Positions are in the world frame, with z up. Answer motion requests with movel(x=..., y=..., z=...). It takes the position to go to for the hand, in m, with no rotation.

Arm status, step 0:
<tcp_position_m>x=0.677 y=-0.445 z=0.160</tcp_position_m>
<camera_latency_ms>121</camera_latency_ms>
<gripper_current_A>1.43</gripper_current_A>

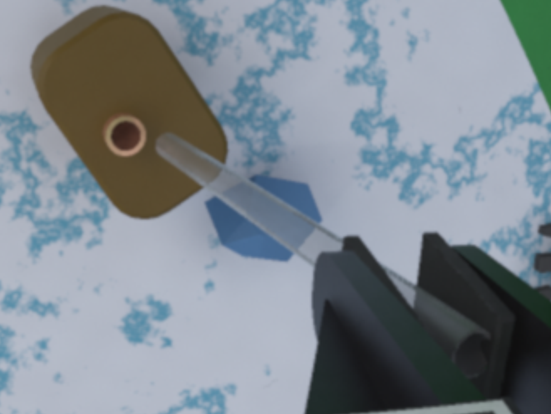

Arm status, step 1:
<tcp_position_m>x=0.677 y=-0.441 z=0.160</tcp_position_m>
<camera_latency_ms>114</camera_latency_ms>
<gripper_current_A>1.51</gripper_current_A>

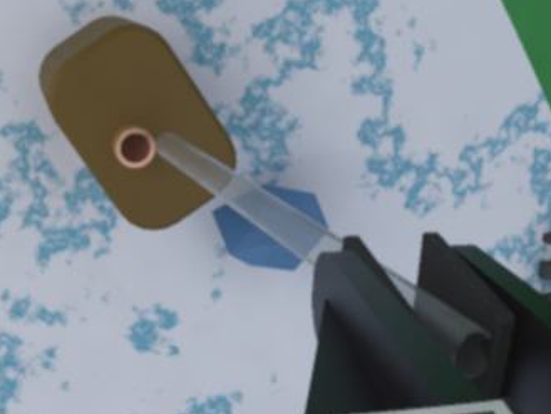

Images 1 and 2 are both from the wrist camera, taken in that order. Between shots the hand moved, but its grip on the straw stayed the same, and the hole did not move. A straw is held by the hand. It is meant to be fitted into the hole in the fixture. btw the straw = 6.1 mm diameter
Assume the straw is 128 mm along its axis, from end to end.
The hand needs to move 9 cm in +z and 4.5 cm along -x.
movel(x=0.632, y=-0.441, z=0.250)
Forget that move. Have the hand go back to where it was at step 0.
movel(x=0.677, y=-0.445, z=0.160)
